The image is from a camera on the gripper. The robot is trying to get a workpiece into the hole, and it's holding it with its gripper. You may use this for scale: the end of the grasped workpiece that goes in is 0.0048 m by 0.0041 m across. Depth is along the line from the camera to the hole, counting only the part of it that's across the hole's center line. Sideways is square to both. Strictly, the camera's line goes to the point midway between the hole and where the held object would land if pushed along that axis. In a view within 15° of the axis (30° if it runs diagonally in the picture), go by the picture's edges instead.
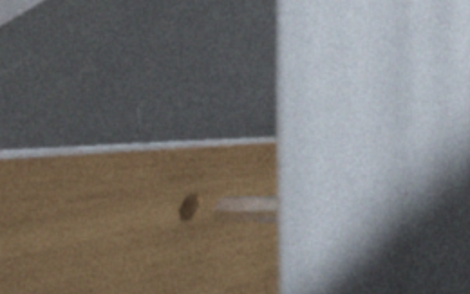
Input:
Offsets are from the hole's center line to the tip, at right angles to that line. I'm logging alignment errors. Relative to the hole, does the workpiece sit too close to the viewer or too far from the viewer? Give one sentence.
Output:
It sits too close to the viewer.
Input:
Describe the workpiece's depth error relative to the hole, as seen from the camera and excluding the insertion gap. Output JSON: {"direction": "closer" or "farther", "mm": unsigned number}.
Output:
{"direction": "closer", "mm": 1.2}
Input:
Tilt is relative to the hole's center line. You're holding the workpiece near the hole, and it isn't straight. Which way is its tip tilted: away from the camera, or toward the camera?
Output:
away
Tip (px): [221, 208]
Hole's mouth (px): [191, 207]
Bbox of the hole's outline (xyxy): [180, 194, 201, 221]
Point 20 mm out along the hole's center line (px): [287, 208]
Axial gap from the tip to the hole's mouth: 7.3 mm
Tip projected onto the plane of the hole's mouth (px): [186, 208]
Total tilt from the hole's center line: 6°
